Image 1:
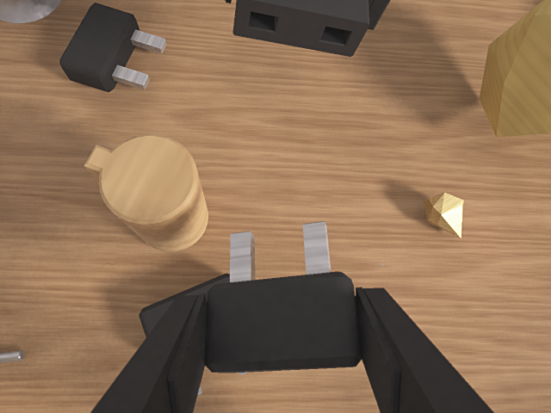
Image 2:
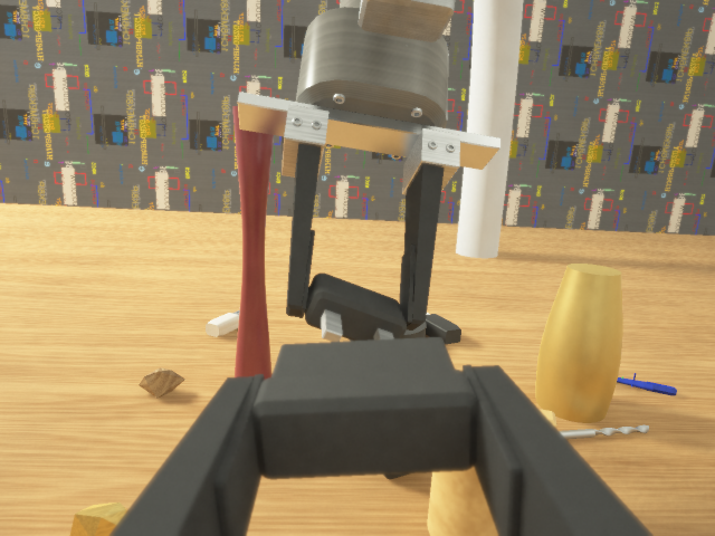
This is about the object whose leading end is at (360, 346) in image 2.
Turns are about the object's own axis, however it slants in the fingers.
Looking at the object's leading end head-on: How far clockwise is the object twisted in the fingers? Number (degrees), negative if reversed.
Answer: 14

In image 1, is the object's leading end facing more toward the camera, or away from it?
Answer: Away

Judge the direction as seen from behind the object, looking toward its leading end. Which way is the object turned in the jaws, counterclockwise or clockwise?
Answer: Counterclockwise
